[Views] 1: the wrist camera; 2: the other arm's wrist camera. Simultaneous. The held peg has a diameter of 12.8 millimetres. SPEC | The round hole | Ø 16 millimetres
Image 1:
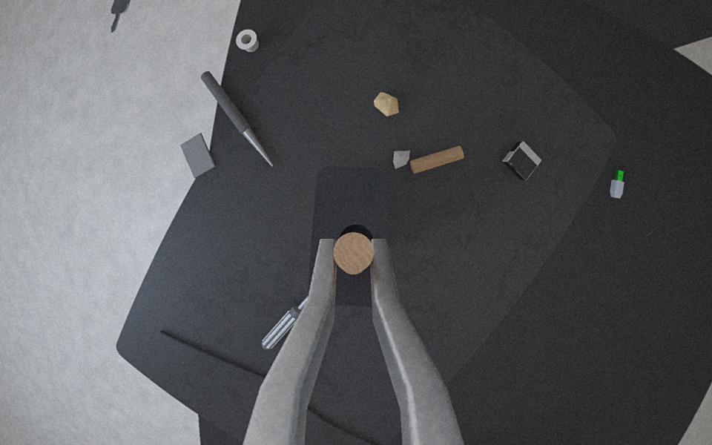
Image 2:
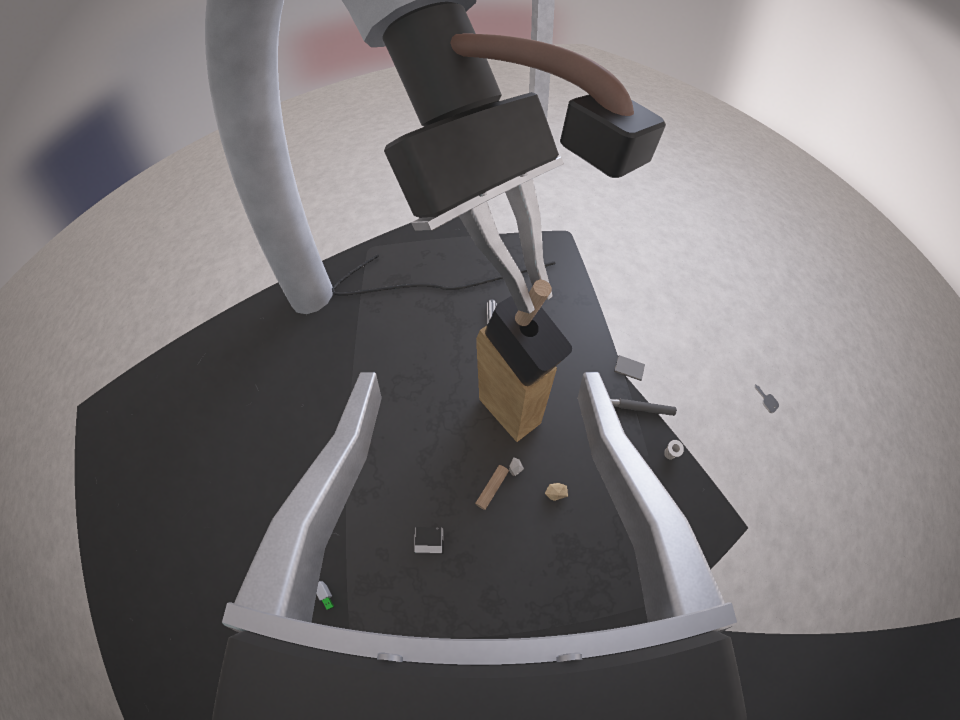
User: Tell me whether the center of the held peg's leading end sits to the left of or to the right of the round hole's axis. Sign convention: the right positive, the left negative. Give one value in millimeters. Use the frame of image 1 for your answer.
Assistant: -1.1

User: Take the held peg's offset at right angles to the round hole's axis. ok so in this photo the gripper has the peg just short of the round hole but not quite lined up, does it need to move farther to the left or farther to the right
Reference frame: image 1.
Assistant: farther to the right

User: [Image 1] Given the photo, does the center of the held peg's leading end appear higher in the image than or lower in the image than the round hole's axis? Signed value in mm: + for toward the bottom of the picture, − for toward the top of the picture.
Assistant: 8.8

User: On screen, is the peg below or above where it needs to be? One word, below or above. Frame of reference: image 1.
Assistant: below

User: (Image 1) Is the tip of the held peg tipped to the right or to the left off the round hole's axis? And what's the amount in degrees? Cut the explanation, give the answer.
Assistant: 0 deg
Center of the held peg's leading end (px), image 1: (353,260)
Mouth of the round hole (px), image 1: (355,241)
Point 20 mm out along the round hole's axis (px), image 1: (356,236)
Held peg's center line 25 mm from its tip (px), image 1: (353,257)
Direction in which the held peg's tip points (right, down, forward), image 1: [0.00, 0.17, 0.99]
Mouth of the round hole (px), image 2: (529,327)
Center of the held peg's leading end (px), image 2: (522,318)
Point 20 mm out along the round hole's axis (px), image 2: (536,317)
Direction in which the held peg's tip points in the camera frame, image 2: [-0.16, 0.34, 0.93]
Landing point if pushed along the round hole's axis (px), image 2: (522,318)
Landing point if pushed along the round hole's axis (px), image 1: (353,260)
